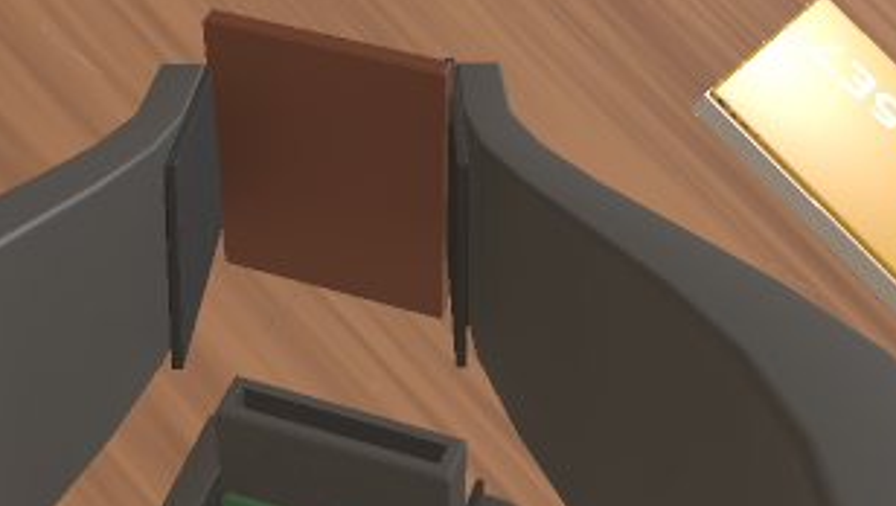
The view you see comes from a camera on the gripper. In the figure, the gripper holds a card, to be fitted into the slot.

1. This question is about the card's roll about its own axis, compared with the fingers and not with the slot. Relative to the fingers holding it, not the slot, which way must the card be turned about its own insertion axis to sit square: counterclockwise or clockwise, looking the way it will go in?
Counterclockwise
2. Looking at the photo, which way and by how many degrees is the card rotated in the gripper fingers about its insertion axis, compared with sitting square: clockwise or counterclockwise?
clockwise, 20.5°
